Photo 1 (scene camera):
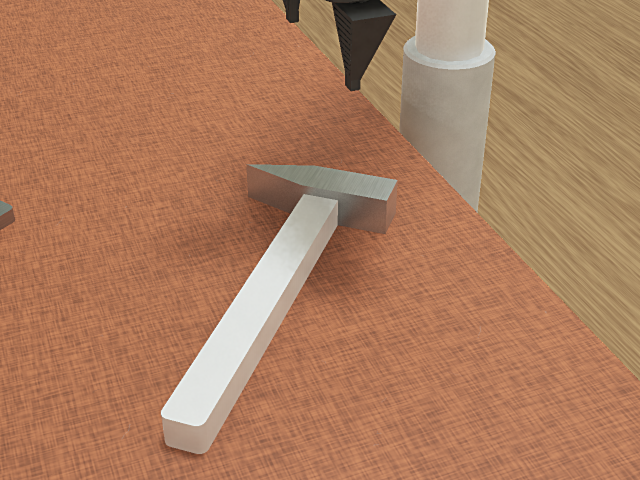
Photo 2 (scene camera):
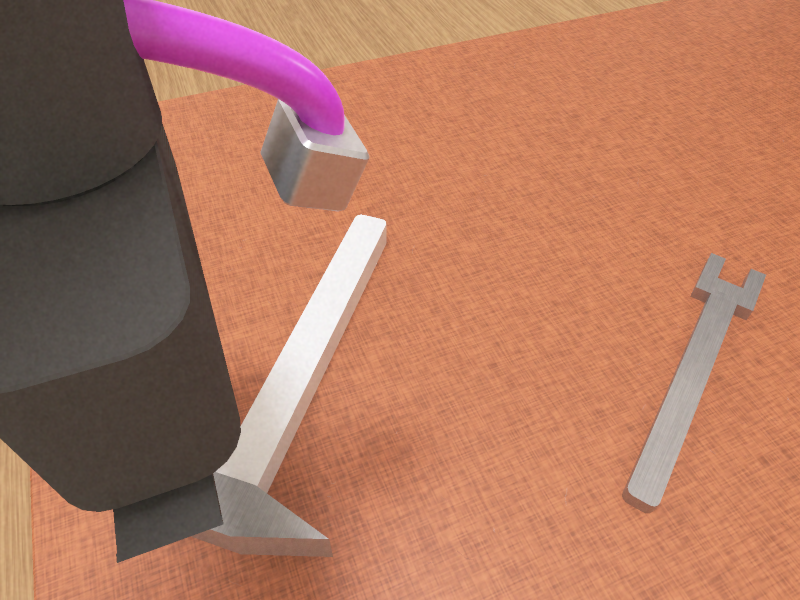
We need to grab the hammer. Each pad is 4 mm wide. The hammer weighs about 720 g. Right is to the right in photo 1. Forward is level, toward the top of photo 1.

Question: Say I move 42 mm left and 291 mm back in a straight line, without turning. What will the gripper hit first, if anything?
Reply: Nothing
